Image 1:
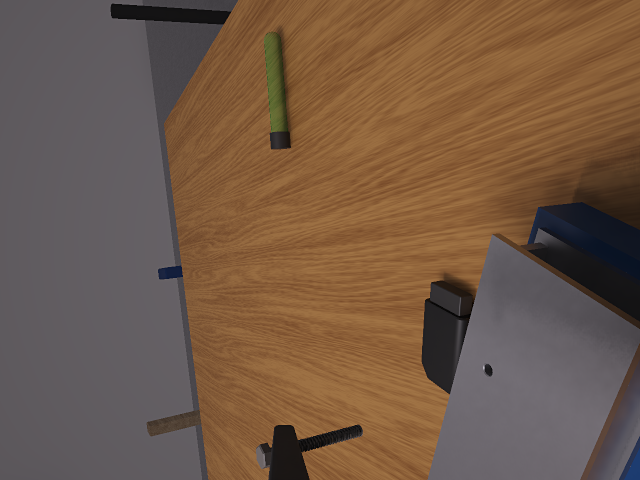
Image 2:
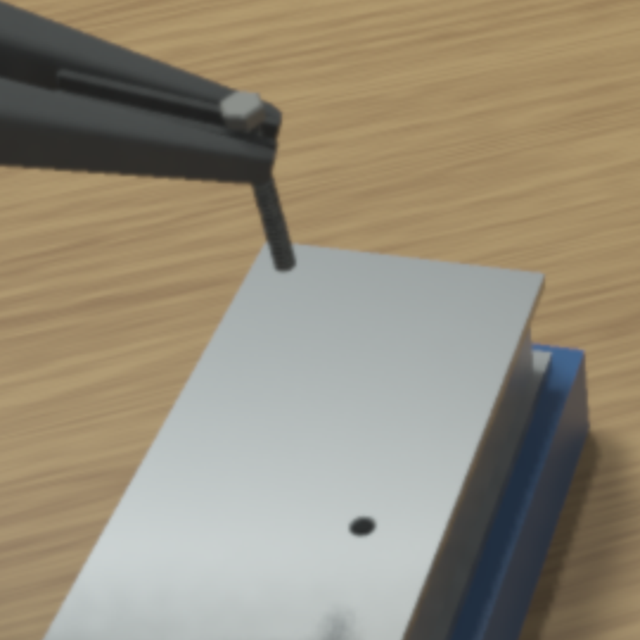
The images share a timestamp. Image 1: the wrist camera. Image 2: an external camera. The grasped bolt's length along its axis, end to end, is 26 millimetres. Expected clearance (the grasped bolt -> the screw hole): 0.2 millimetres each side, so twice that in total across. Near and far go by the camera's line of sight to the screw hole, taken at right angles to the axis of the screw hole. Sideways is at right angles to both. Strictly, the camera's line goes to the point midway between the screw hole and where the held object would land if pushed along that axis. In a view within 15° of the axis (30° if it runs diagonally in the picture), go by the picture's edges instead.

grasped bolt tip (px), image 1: (360, 430)
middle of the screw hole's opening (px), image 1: (487, 370)
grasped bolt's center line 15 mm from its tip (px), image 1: (305, 445)
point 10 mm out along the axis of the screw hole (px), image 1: (459, 377)
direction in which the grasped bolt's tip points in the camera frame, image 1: [0.88, -0.07, 0.47]
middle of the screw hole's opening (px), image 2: (362, 526)
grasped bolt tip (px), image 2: (285, 265)
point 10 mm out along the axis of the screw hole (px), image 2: (353, 475)
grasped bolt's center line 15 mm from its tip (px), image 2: (260, 175)
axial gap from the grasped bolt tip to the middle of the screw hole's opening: 44 mm
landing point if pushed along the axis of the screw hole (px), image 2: (331, 506)
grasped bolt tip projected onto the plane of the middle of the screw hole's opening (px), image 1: (498, 390)
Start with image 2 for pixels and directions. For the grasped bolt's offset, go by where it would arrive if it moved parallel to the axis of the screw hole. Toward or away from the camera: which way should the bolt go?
Toward the camera
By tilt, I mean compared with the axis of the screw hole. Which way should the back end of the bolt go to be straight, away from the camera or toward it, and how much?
Away from the camera, 3 degrees.
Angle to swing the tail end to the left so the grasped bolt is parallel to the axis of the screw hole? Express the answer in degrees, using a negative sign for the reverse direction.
-3
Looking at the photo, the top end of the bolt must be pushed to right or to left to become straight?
right
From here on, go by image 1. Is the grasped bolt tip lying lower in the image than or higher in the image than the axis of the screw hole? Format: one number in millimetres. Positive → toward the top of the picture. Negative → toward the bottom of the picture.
-6
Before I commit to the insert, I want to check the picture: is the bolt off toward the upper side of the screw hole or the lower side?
It's off toward the lower side in the picture.
